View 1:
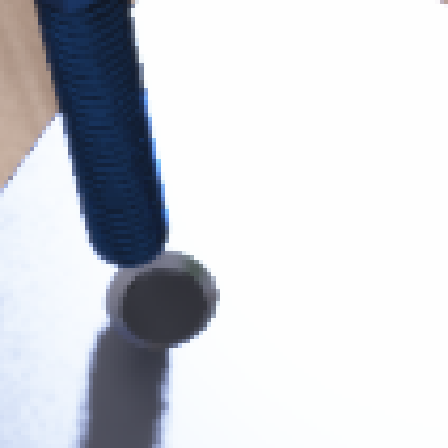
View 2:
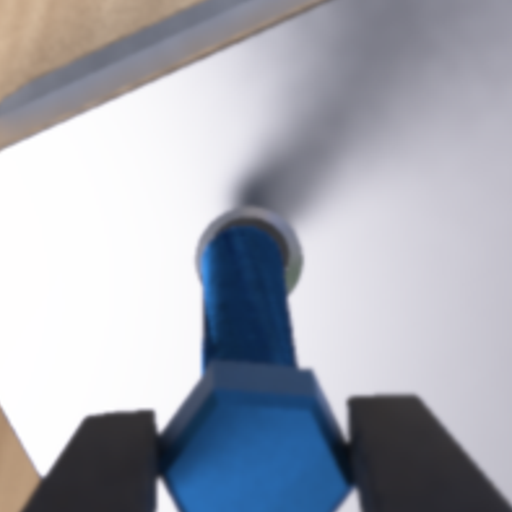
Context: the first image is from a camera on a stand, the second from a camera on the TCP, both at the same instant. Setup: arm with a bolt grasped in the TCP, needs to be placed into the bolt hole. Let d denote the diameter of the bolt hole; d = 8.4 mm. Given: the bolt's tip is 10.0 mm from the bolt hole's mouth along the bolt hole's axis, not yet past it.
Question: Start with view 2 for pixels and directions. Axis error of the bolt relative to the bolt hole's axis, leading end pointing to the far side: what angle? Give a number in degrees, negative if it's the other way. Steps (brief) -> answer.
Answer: If it were straight, the bolt would be seen about 16° from end-on
It's seen about 16° from end-on
Its back end leans 16 - 16 = 0°
=> 0
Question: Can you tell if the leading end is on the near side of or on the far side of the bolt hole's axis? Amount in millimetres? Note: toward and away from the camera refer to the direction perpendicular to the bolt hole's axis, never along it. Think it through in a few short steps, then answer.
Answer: View 2: leading end at (242, 264), bolt hole at (248, 260)
View 1: leading end at (129, 233), bolt hole at (161, 298)
Let g be the gap along the axis, d the offset away from view 2's camera, and s the offset to the right in view 2
s ≈ -0.7 mm
In view 2 it looks 0.3 mm out along the axis: 0.28 g + 0.96 d + 0.01 s = 0.3
In view 1 it looks 6.5 mm out along the axis: 0.48 g - 0.77 d + 0.42 s = 6.5
Solving: g = 10.0 mm, d = -2.6 mm
=> Near side, 2.6 mm
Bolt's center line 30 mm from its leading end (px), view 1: (94, 56)
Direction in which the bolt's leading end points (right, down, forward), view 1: [0.00, 0.44, 0.90]
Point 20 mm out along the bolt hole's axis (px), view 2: (253, 322)
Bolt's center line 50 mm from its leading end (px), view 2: (255, 460)
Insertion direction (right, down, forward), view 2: [-0.07, -0.42, 0.90]
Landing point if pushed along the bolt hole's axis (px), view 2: (240, 236)
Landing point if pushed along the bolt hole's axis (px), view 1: (139, 284)
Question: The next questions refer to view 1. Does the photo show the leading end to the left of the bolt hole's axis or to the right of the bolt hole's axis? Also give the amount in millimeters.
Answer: Left, 1.8 mm
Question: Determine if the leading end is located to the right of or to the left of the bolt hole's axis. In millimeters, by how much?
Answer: Left, 1.8 mm
